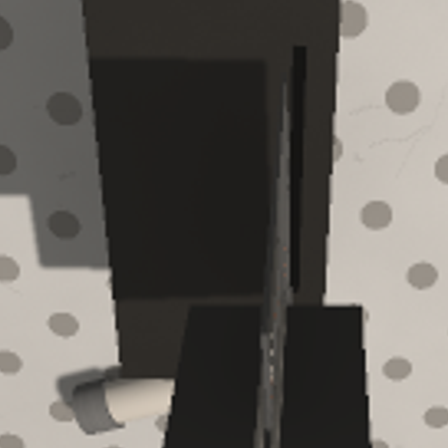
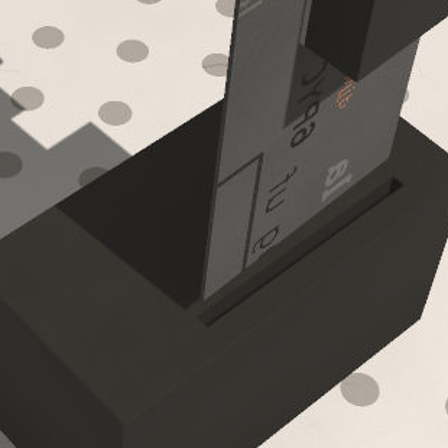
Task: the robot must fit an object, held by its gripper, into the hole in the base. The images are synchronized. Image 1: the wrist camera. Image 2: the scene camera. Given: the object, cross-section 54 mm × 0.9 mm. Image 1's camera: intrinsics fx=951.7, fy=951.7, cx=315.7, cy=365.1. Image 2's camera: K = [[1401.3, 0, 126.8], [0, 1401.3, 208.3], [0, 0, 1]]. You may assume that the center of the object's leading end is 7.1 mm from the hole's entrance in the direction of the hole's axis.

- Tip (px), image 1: [286, 201]
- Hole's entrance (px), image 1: [295, 179]
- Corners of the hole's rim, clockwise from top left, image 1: [290, 45], [307, 45], [298, 293], [284, 292]
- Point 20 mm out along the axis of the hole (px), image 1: [293, 225]
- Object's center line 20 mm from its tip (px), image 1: [284, 250]
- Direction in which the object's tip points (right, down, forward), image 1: [0.00, -0.60, 0.80]
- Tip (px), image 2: [298, 225]
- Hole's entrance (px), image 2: [304, 248]
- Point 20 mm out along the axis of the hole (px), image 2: [317, 184]
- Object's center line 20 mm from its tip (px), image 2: [311, 159]
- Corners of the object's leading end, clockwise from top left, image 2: [205, 294], [380, 159], [384, 161], [208, 297]
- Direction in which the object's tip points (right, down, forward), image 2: [-0.03, 0.63, 0.78]
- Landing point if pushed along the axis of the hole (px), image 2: [293, 247]
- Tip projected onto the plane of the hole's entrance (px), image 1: [287, 185]

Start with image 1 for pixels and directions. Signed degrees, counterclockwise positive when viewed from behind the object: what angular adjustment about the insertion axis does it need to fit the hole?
-2.3

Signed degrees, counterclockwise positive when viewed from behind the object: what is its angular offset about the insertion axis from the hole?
+2.3

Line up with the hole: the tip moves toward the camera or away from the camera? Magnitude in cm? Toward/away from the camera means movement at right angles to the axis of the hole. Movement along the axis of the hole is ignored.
0.15 cm toward

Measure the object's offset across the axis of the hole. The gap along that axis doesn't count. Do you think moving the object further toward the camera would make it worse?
No

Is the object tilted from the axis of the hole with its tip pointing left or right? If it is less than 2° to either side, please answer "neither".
neither
